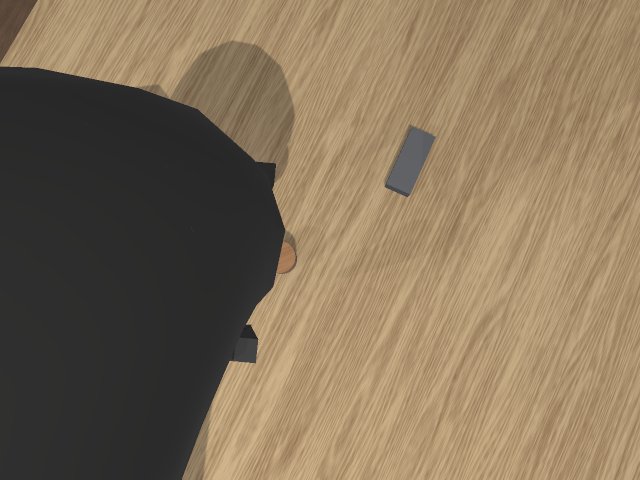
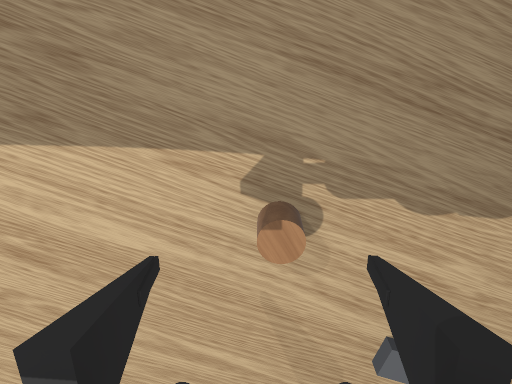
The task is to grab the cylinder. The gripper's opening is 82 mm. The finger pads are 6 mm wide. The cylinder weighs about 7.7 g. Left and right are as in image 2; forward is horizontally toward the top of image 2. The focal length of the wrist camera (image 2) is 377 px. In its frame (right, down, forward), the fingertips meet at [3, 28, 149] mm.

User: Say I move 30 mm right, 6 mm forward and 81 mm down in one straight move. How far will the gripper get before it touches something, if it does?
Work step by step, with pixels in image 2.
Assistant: Path of the gripper's tip: [262, 262] to [313, 181]
Height above the table: 68 mm to -13 mm
After 74 mm, a finger hits the table at [384, 185].
Answer: About 74 mm

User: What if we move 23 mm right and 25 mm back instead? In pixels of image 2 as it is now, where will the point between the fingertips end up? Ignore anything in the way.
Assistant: [318, 315]

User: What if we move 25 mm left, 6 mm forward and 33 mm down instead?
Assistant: [210, 215]
